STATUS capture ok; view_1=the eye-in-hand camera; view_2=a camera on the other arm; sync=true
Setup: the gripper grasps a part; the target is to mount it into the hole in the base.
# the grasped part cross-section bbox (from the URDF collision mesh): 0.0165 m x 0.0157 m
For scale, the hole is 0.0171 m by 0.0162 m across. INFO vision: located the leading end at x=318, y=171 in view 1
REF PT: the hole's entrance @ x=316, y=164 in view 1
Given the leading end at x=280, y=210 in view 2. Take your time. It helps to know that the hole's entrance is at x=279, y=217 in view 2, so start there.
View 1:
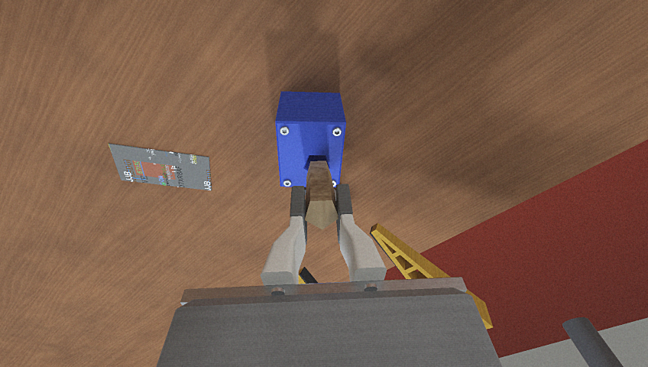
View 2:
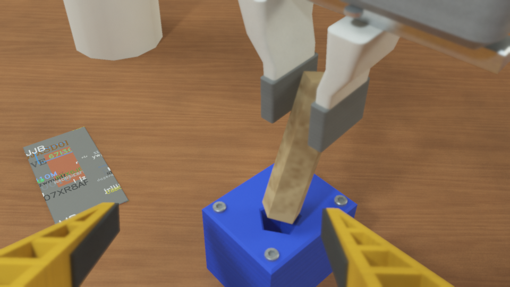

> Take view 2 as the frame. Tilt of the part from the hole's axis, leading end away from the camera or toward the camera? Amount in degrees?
toward, 14.4 deg
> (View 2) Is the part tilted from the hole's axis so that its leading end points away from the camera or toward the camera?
toward
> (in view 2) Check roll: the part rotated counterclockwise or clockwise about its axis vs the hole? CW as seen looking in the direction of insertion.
counterclockwise
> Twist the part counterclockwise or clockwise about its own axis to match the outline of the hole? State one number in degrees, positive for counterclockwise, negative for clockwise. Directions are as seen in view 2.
-3.9
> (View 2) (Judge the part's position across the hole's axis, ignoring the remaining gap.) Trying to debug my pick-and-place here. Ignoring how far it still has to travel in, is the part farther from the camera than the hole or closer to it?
Closer
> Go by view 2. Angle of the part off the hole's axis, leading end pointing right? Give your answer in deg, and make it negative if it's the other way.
-11.4
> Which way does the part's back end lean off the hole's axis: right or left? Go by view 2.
right
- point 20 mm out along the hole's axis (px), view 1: x=317, y=183
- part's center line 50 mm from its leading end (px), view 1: x=321, y=205
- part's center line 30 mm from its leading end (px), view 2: x=301, y=149
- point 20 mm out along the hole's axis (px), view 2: x=282, y=185
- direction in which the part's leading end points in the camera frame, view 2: [-0.24, 0.85, 0.46]
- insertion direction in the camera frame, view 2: [-0.02, 0.75, 0.66]
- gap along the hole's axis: 0.006 m
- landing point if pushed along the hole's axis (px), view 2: x=279, y=220
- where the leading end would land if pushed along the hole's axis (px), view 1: x=318, y=165
